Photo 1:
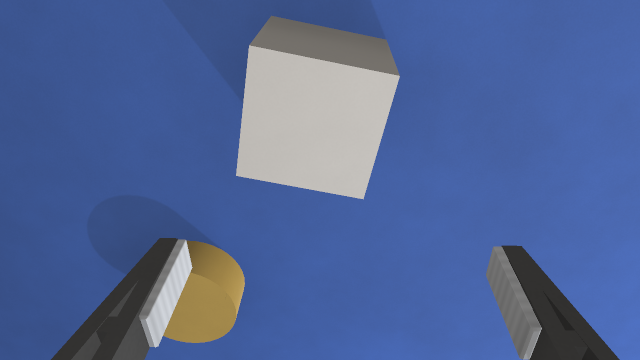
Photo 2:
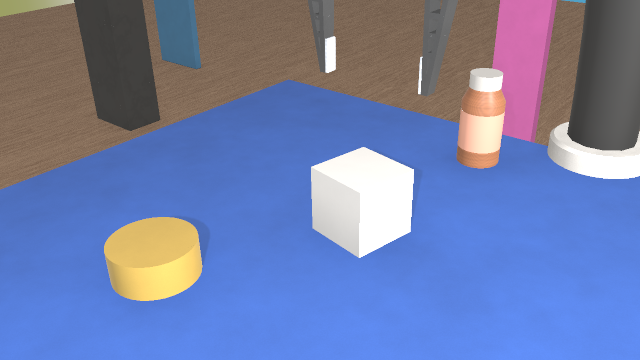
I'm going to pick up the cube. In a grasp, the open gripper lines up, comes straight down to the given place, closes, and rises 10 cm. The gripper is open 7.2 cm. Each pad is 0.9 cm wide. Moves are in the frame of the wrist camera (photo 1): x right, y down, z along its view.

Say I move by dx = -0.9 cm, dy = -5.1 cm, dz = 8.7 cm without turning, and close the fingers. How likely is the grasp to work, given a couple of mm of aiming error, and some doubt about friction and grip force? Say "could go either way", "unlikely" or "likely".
likely

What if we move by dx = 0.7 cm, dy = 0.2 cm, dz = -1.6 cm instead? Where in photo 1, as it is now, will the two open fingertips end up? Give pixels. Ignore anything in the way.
[198, 274] and [551, 283]

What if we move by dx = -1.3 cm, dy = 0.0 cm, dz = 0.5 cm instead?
[146, 249] and [429, 256]

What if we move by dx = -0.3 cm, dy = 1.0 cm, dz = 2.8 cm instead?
[206, 270] and [440, 276]
